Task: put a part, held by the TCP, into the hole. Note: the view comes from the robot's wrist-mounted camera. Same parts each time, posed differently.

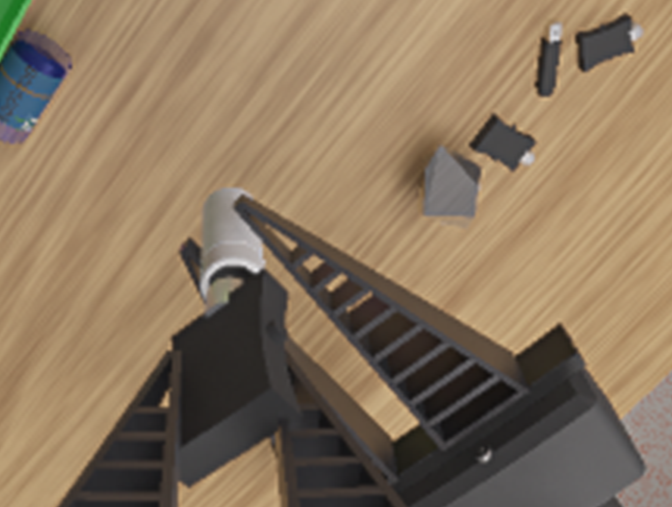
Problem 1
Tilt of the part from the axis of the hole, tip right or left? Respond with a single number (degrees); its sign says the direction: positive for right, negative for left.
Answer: +1
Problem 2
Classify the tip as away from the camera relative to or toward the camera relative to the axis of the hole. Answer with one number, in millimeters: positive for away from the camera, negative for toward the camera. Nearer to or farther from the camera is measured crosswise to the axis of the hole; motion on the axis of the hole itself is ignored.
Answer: -3.2
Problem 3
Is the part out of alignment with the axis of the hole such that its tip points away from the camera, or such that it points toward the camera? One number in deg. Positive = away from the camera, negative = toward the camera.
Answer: -1

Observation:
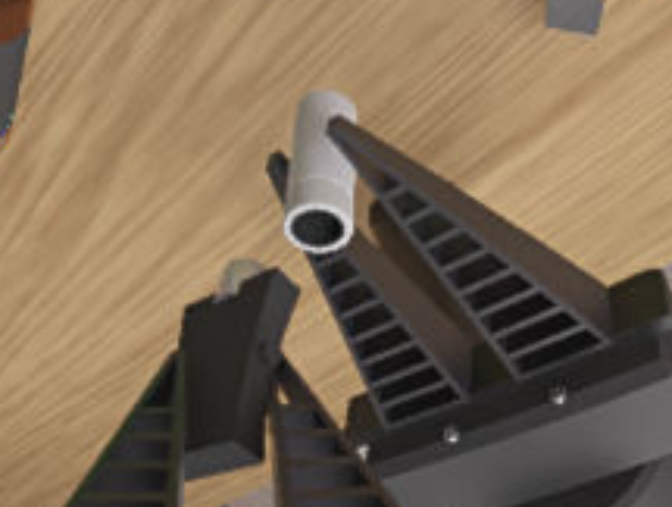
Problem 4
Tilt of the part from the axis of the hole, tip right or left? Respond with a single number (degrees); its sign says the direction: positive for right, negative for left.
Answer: +5
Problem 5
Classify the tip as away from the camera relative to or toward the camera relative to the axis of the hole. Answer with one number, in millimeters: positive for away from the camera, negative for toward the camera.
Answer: +5.5
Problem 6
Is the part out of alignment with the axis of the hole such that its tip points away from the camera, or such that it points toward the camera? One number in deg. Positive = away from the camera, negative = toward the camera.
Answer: -1

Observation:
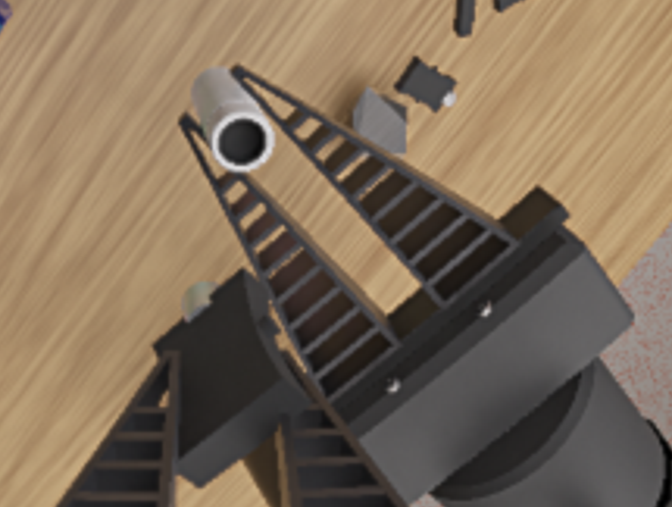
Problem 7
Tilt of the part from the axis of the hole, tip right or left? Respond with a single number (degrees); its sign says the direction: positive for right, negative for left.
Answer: 0
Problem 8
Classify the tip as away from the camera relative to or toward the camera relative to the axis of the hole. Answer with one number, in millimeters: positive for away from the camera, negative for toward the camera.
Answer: +22.0
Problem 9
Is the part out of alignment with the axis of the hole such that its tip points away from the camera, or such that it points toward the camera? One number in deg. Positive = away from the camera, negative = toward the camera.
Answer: 0
